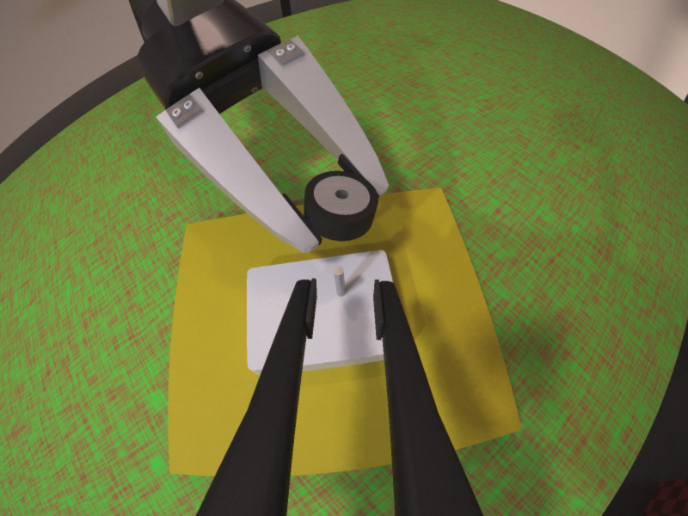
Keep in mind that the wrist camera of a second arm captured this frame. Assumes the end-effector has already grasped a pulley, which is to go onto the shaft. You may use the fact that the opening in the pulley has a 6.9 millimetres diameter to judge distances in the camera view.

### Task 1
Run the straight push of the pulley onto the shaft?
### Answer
Not yet. Tilt the pulley's upper end 10° left and 3° toward the camera, pivoting on its bottom. Shift the pulley 3 mm left and 32 mm toward the camera. Then slide it straight on.
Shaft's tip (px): (338, 270)
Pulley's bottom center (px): (338, 214)
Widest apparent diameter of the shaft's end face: 10 px
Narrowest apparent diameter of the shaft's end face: 9 px
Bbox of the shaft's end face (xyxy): [333, 266, 343, 275]
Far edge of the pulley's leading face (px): (335, 191)
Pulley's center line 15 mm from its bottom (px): (341, 194)
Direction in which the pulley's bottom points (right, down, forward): [-0.12, 0.58, 0.80]
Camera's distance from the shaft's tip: 16.0 cm
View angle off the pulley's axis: 44°
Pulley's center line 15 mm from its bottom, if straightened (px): (336, 195)
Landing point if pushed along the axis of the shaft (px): (339, 219)
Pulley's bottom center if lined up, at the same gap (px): (337, 266)
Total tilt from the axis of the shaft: 11°
